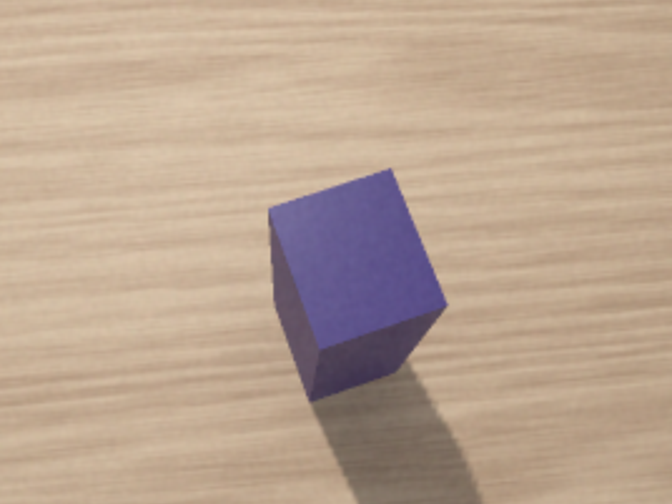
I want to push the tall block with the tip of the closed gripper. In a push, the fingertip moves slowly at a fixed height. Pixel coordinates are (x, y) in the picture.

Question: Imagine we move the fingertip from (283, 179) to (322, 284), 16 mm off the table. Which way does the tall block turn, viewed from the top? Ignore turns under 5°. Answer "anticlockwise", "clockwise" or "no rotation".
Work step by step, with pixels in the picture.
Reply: In the picture, it goes mostly down.
The center of mass is at (343, 305). Projected to the push's height, it's at (337, 325).
The push's line passes through the center of mass.
Pushing down, through the center of mass, slides it with almost no turn.
Answer: no rotation
